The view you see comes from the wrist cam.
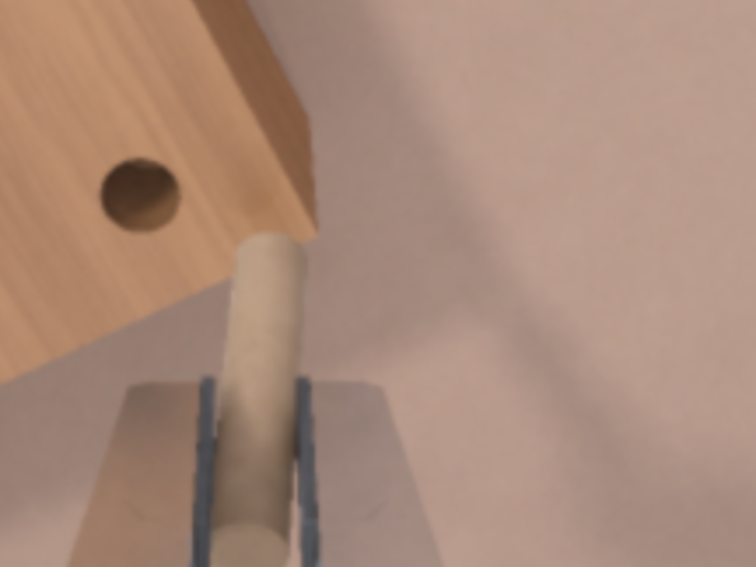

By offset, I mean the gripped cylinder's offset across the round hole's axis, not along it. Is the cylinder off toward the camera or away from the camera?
away from the camera
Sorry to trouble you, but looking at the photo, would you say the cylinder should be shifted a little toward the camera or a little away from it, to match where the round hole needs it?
toward
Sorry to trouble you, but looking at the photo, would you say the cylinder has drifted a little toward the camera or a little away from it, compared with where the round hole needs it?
away
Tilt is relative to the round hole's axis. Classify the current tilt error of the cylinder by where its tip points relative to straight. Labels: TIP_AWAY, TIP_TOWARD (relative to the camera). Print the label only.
TIP_TOWARD
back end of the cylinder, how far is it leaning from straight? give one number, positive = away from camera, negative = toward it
+16.6°
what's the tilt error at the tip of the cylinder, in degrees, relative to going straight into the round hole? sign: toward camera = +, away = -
+16.6°
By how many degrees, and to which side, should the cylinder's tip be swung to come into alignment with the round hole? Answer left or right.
2.5 degrees, left
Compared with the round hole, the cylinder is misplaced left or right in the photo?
Right
